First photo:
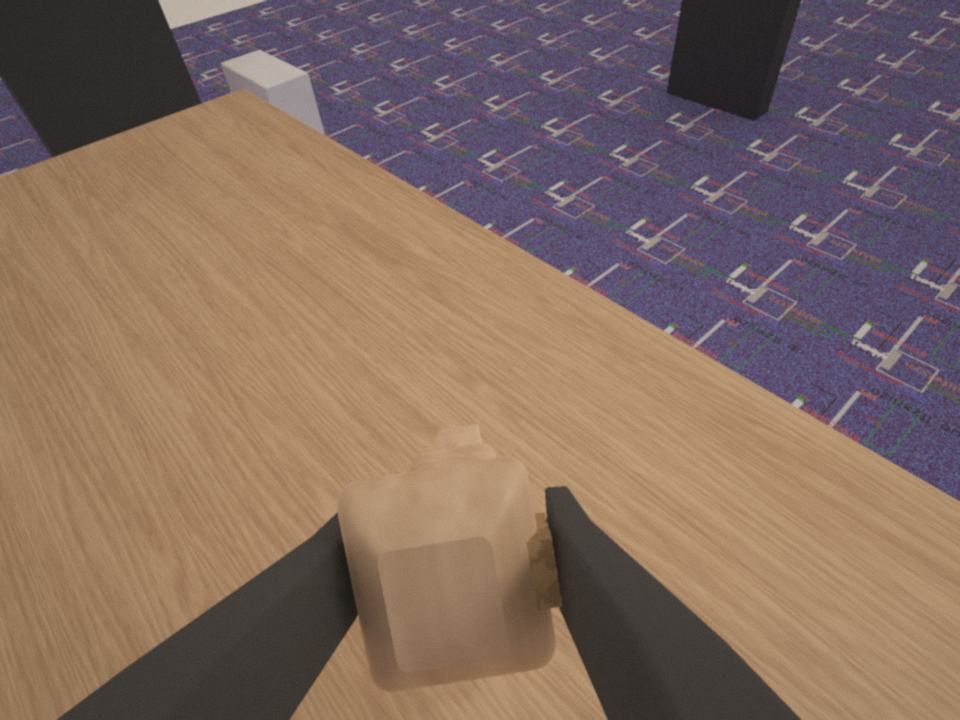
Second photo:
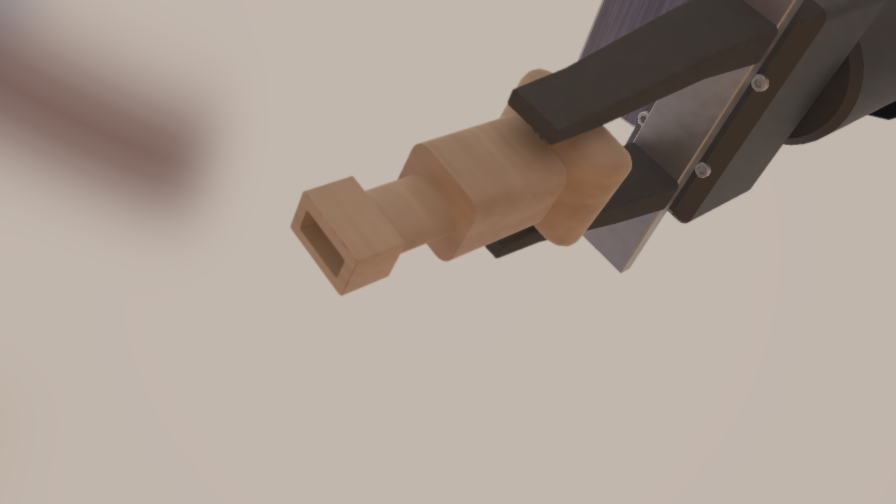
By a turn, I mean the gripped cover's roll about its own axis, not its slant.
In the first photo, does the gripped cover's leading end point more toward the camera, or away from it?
Away

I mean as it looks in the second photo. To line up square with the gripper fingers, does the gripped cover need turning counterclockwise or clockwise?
Counterclockwise

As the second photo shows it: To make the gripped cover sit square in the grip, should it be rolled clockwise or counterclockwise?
Counterclockwise

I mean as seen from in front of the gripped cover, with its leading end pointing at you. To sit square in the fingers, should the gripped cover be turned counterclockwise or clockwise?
Counterclockwise
